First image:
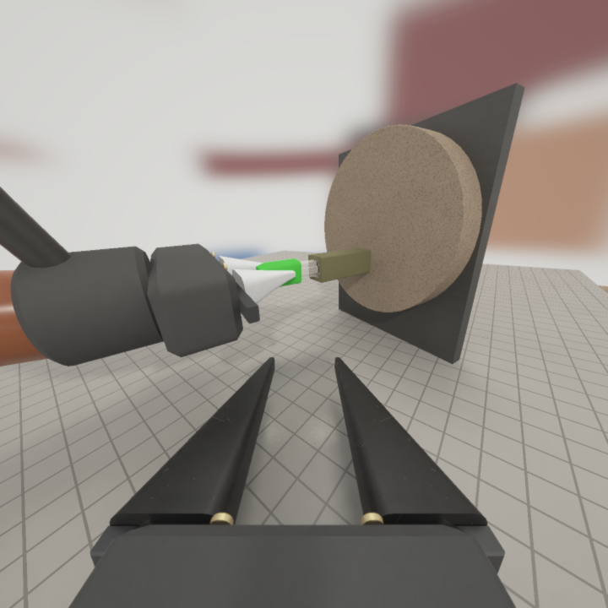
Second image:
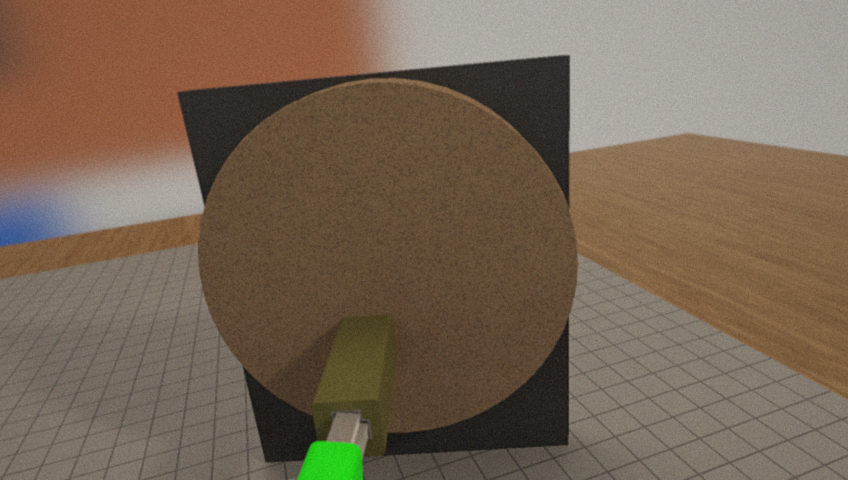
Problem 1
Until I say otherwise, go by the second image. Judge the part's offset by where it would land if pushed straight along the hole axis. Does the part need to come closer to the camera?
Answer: No.

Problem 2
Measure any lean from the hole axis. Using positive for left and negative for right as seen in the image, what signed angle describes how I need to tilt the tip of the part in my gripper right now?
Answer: 3°

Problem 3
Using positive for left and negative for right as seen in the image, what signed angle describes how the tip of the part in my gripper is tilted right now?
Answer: -3°

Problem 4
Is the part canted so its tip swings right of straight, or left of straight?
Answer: Right

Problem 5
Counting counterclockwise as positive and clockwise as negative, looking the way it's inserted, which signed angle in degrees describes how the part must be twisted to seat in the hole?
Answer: 5°

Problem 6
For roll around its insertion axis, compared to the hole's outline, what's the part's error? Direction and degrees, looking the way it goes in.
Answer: Clockwise 5°

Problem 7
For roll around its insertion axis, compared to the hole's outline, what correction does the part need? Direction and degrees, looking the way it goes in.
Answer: Counterclockwise 5°
